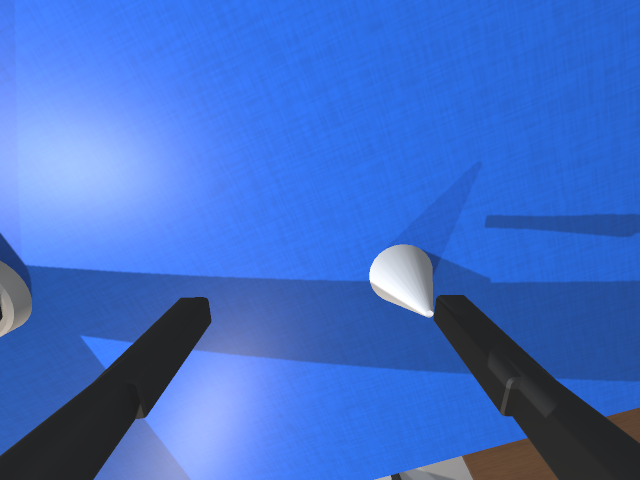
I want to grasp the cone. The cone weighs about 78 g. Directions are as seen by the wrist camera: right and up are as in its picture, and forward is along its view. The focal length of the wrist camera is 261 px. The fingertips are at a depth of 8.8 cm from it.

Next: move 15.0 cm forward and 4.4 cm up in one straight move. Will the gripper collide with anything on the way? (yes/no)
no

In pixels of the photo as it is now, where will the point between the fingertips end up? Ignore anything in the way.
[321, 217]

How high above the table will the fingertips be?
1.1 cm

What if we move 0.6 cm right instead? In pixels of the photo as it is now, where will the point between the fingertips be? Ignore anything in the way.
[341, 309]

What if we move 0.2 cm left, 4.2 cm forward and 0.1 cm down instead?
[317, 289]

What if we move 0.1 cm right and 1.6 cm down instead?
[324, 358]

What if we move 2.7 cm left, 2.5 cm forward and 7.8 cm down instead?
[260, 475]
